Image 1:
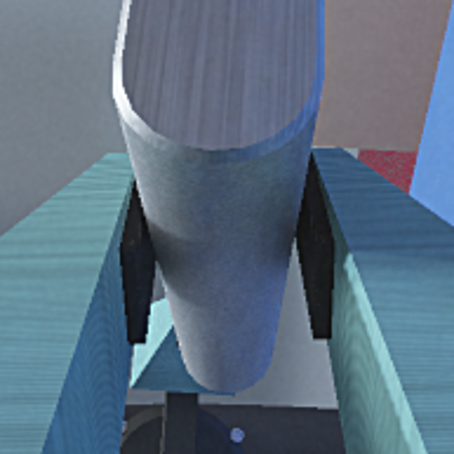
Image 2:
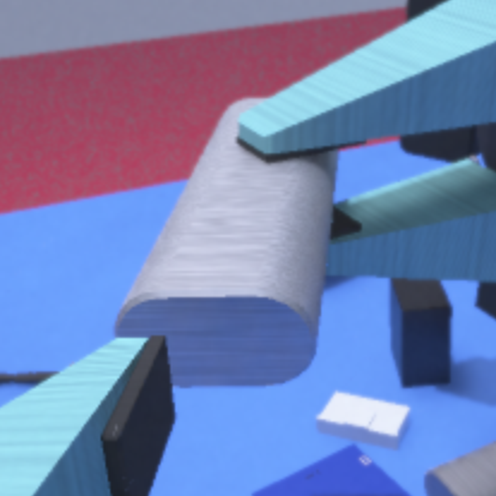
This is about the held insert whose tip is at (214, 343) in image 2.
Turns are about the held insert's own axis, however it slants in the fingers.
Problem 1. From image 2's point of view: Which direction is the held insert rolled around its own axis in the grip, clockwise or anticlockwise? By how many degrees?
5° anticlockwise
